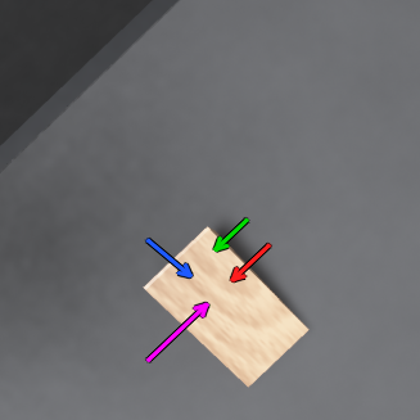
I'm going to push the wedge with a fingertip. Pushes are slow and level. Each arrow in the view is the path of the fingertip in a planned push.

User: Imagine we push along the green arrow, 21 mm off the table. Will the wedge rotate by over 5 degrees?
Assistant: Yes
